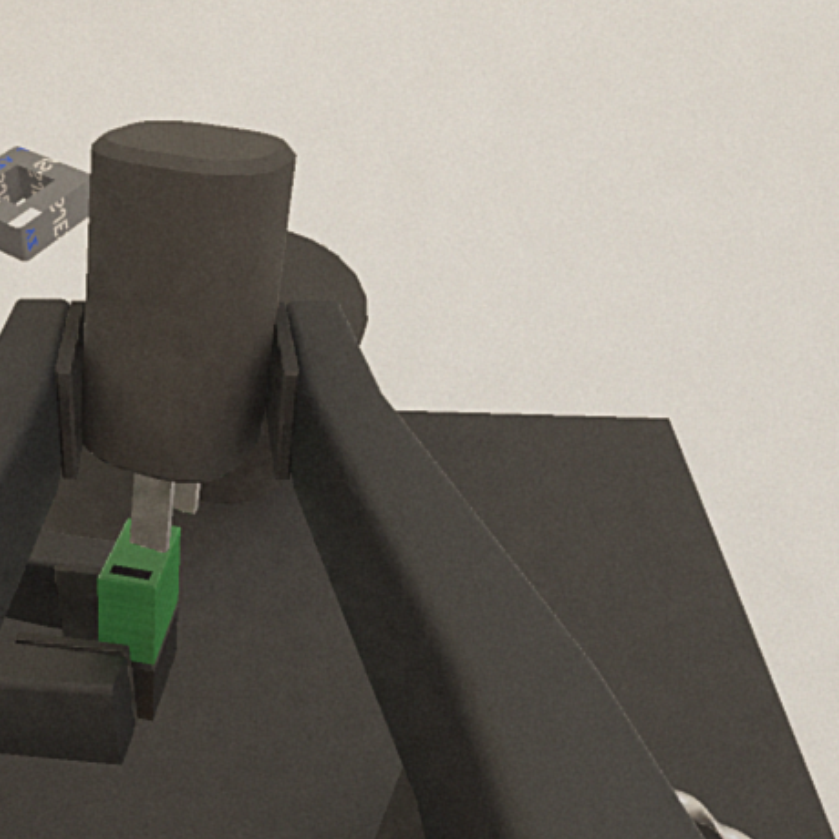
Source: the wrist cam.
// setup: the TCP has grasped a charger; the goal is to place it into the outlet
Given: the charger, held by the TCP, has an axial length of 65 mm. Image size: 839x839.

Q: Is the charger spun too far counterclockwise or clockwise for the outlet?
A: Clockwise
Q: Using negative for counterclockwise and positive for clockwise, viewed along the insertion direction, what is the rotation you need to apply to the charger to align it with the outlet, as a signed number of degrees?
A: -8°
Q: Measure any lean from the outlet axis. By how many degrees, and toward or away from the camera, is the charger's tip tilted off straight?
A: 2 degrees, toward the camera.
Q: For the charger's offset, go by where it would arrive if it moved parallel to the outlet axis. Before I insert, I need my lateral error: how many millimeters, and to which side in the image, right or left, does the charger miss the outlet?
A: 4.1 mm, right
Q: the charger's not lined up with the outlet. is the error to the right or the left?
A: to the right
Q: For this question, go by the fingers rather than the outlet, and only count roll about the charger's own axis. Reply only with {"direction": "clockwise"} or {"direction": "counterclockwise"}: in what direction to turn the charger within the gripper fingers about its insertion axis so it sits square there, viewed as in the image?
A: {"direction": "counterclockwise"}
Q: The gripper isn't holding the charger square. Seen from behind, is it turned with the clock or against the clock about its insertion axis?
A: It's turned with the clock.
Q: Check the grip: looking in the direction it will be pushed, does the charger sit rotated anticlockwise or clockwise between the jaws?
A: It sits rotated clockwise between the jaws.
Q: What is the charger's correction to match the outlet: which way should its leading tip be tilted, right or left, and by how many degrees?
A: Right, 3 degrees
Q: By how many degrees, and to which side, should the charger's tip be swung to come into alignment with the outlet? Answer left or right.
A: 3 degrees, right
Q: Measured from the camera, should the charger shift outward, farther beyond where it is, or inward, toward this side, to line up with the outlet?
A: Outward
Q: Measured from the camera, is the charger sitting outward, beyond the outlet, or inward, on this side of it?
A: Inward
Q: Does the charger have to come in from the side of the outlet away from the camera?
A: No
